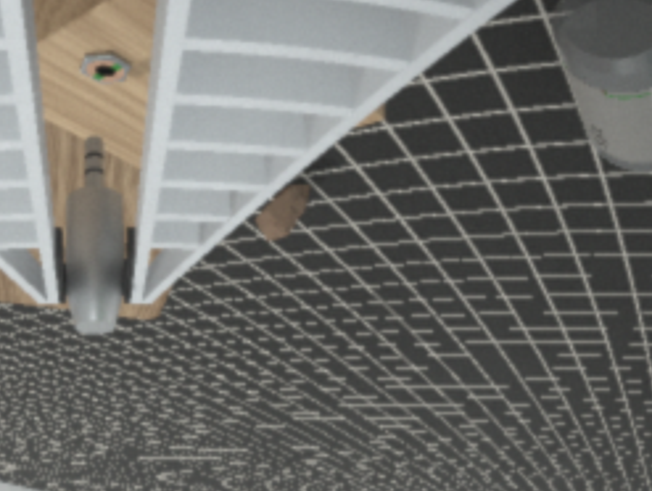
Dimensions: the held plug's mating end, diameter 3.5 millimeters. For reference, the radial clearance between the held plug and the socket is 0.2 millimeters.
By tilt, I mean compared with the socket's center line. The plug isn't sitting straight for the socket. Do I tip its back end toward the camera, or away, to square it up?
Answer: Away
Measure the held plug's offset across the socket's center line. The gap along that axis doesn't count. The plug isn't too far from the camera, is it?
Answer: Yes, it is.
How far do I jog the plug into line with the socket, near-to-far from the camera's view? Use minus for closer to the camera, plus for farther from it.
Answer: -8.9 mm
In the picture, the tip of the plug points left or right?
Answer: left
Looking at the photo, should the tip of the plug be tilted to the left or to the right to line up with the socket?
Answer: To the right.
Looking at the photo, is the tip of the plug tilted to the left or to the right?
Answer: To the left.
